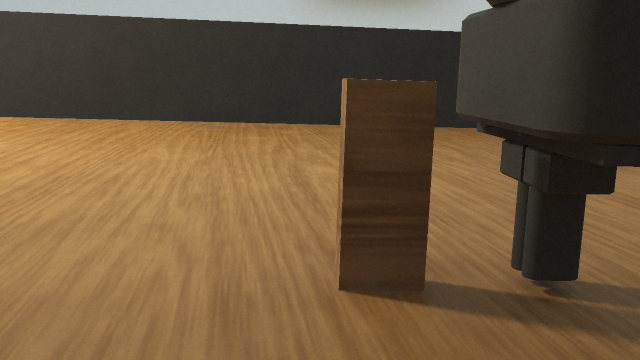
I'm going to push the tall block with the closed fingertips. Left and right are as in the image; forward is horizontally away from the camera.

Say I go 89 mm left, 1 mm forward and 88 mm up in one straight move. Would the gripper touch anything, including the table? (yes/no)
yes
